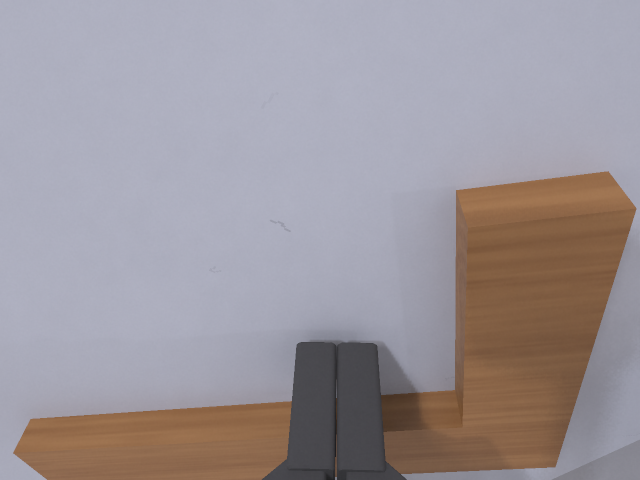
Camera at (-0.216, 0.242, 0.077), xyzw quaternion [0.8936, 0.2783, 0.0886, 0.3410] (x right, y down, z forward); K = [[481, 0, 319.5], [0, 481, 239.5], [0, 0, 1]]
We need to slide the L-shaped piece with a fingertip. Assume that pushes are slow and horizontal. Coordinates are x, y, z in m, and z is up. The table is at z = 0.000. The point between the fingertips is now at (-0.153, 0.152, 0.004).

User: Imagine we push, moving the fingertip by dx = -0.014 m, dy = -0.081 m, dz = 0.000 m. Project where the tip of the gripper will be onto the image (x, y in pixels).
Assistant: (169, 465)

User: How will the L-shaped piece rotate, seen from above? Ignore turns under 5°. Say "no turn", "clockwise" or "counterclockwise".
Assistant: counterclockwise
